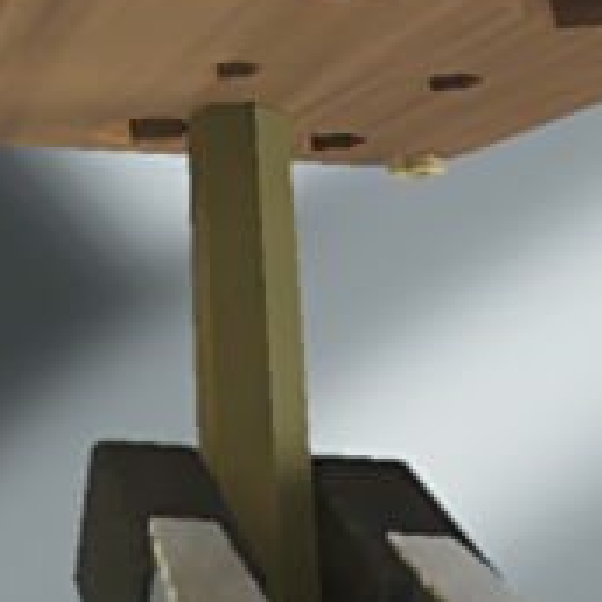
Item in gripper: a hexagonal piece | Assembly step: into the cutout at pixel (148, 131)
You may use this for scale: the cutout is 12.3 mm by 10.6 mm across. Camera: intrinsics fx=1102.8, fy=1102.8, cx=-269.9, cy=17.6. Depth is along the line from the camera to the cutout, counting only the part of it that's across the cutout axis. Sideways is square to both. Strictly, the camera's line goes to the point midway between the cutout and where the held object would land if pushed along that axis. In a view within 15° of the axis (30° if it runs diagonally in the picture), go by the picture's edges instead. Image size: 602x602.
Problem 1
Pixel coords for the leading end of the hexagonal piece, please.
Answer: [236, 113]

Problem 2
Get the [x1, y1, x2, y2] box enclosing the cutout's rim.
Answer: [98, 118, 199, 143]

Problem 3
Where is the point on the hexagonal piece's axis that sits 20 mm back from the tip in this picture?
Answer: [245, 294]

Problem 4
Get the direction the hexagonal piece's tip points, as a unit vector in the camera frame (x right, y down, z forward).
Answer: [0.10, -0.94, 0.33]

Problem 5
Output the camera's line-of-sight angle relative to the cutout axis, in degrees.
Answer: 75°

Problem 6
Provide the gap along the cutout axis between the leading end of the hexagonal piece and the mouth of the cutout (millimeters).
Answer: 0.4 mm

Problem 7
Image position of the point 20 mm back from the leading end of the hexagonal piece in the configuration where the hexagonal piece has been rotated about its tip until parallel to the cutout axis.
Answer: [254, 295]

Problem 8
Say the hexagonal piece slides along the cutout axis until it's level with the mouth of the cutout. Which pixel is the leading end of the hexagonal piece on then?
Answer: [235, 110]

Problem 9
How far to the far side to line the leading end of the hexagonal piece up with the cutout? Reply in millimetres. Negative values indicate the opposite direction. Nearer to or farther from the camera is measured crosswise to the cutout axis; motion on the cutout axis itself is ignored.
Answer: 7.6

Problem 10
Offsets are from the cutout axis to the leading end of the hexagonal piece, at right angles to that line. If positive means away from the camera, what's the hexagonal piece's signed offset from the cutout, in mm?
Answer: -7.6 mm

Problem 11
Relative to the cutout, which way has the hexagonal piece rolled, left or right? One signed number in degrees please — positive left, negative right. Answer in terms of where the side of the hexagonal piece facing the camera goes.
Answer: 2

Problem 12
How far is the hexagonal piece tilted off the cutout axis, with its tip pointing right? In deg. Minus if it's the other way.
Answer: 3

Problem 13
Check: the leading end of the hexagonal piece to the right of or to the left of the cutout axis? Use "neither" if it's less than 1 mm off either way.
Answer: right

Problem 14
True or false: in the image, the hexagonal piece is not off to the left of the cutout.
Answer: True
